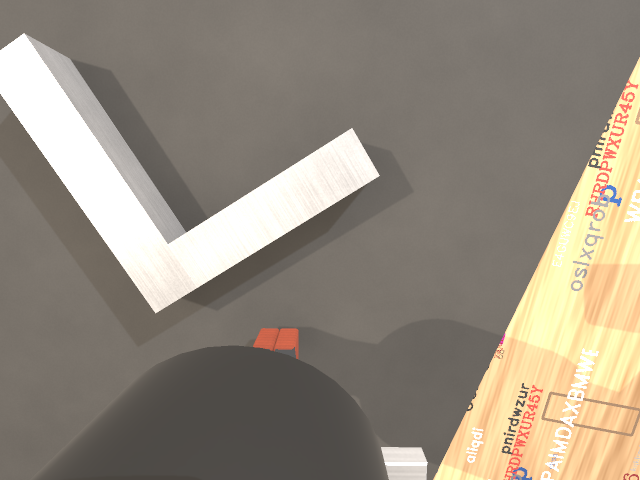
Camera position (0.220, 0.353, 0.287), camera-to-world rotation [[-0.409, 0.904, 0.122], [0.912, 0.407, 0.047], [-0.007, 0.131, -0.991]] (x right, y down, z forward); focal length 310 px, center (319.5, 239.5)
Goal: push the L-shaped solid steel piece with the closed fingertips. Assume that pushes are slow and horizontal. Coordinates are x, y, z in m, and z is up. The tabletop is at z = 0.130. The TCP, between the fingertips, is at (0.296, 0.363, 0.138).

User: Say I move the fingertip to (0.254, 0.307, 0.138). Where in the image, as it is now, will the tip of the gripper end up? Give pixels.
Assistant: (206, 224)

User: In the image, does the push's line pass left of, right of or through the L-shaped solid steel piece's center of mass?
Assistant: Through it

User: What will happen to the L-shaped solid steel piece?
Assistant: It slides along with almost no turn.

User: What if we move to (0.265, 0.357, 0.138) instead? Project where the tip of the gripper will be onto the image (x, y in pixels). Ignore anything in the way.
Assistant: (294, 286)
